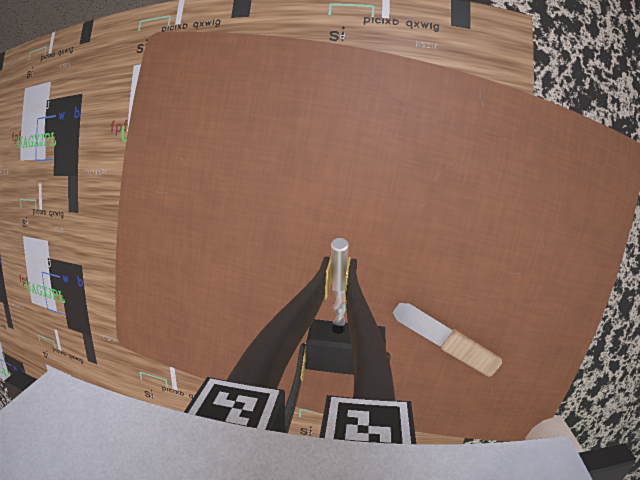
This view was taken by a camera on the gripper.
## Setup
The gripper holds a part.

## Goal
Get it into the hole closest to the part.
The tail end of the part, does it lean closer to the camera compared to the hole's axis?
yes
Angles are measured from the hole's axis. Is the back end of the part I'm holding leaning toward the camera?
Yes.
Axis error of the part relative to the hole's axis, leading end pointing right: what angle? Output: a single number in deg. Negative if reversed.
2
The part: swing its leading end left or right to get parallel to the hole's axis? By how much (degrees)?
left, 2 degrees
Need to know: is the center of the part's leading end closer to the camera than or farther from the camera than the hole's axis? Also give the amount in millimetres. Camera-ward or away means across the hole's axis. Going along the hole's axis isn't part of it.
farther, 0.4 mm
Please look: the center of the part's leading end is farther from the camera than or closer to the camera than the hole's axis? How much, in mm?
farther, 0.4 mm
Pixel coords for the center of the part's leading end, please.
(338, 323)
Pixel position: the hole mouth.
(337, 329)
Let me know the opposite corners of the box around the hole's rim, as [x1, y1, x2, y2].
[331, 324, 344, 333]
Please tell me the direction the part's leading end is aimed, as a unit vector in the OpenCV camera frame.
[0.04, 0.64, 0.77]
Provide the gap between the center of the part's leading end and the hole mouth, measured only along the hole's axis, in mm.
4.6 mm
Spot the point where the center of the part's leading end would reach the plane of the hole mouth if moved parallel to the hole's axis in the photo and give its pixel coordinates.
(338, 328)
